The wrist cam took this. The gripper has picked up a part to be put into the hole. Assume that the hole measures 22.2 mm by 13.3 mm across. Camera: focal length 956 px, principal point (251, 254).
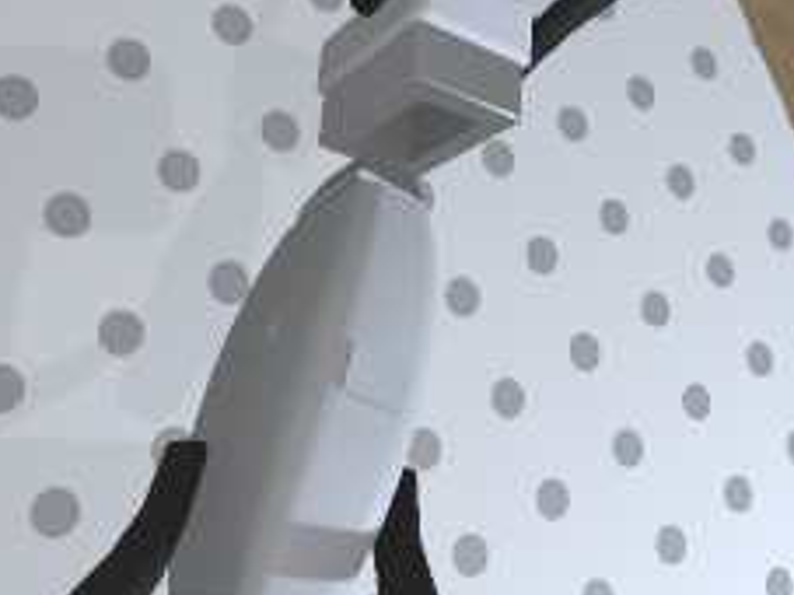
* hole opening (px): (414, 134)
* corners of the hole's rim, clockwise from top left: (352, 144), (421, 99), (480, 123), (407, 164)
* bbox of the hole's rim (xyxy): [352, 99, 480, 164]
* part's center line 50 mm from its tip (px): (291, 438)
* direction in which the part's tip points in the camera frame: [0.29, -0.86, 0.43]
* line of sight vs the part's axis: 58 degrees
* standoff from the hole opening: 0.0126 m
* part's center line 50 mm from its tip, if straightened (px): (343, 456)
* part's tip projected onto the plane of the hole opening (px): (373, 113)
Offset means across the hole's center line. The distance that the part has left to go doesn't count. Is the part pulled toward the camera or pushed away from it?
pulled
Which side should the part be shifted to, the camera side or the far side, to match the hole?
The far side, 6.9 mm.
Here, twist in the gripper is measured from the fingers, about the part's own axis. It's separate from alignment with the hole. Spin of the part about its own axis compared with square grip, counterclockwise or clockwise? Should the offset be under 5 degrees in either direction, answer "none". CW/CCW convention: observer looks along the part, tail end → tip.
clockwise
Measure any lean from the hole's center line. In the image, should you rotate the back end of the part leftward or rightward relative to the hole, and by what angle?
Rightward, 9°
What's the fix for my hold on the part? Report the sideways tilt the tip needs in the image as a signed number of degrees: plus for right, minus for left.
-9°
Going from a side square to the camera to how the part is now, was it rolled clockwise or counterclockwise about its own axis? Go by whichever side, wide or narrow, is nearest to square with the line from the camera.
clockwise
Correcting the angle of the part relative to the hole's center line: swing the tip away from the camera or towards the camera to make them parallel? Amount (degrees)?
towards, 7 degrees
